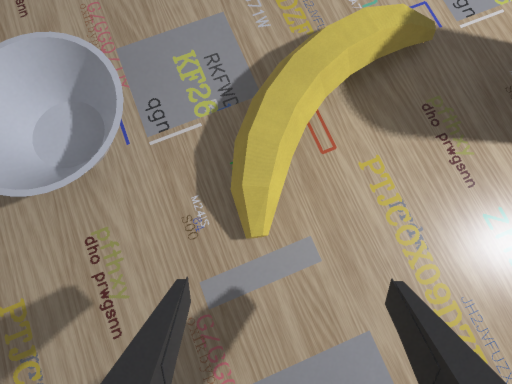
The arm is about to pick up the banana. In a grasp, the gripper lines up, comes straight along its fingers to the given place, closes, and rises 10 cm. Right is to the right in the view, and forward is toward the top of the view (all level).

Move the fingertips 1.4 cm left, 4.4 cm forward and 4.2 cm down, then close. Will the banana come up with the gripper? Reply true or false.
false

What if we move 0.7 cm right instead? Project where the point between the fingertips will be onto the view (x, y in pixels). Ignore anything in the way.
[307, 290]

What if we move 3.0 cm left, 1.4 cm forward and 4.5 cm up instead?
[193, 250]

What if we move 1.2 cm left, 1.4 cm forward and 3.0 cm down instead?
[258, 256]

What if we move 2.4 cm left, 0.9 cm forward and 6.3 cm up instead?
[203, 271]

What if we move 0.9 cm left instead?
[265, 290]

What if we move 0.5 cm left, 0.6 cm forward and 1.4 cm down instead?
[274, 274]

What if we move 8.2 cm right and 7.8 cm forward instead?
[465, 111]
